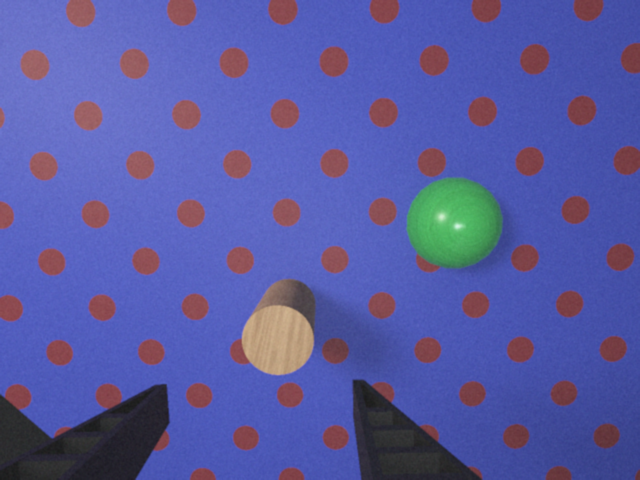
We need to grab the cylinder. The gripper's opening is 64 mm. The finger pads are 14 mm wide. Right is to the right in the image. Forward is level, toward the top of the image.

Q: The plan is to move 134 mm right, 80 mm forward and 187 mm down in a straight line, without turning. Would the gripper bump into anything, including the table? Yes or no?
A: Yes
